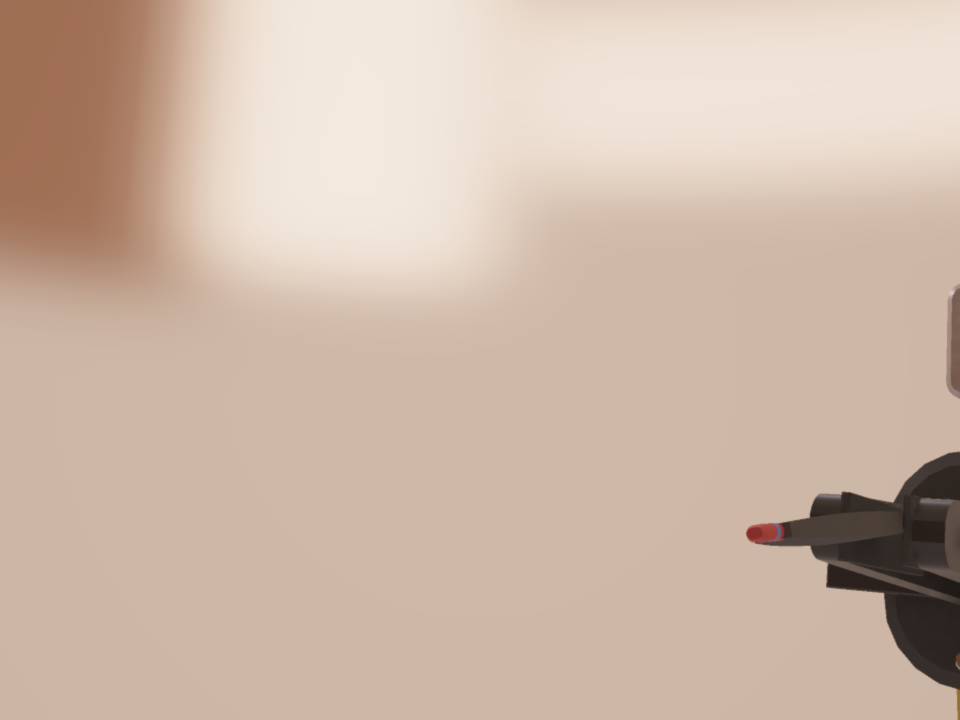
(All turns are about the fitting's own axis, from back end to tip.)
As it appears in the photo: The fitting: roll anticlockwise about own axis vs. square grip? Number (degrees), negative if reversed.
13
